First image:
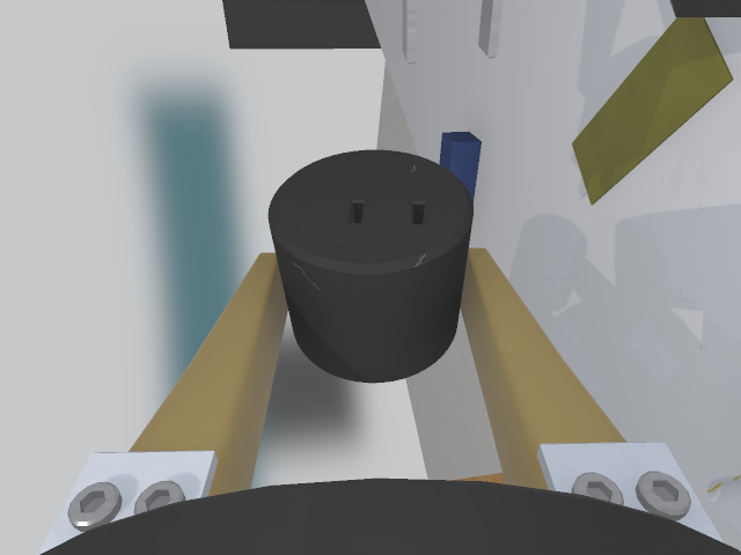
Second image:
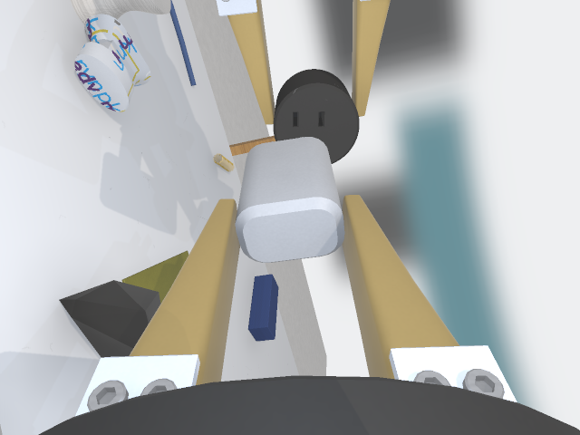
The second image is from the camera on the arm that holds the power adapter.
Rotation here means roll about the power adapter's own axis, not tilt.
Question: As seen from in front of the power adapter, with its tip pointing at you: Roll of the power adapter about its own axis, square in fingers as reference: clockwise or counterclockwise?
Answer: clockwise
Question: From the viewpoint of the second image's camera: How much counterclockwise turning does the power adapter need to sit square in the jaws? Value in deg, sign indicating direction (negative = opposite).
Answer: -7
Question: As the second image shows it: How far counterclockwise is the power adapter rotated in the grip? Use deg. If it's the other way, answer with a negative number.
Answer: 7
